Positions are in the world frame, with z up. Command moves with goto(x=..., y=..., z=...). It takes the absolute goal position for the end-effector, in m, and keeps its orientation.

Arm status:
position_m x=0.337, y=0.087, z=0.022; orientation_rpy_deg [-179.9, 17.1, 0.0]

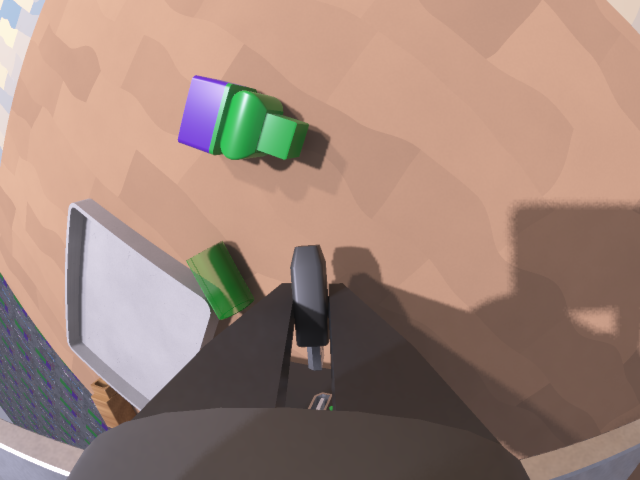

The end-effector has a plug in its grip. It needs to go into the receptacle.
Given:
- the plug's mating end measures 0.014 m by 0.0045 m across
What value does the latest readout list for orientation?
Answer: [-179.9, 17.1, 0.0]

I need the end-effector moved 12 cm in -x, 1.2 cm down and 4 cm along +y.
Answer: goto(x=0.217, y=0.127, z=0.010)
